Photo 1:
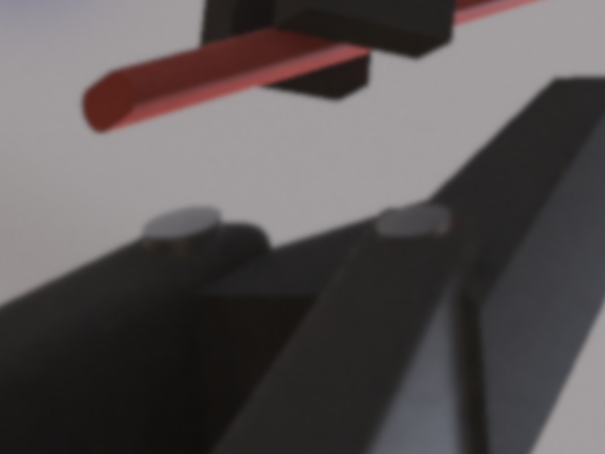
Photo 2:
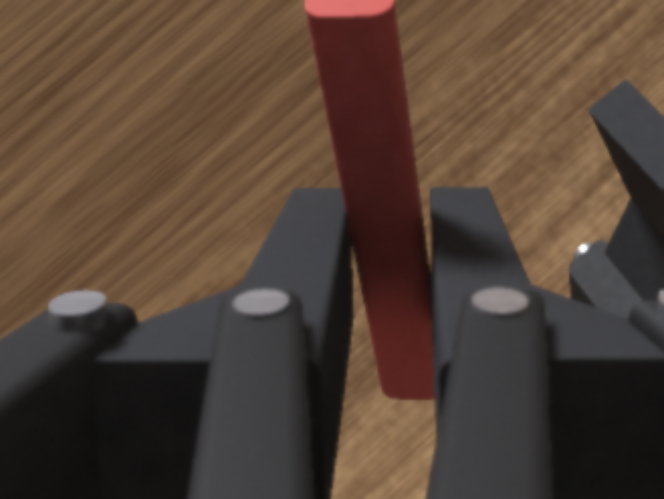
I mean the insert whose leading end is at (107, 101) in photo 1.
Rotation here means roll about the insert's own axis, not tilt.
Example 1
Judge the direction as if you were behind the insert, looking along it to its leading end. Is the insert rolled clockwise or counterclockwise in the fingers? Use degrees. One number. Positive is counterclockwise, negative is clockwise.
-5
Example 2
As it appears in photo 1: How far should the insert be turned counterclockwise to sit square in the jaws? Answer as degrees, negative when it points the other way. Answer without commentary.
-5
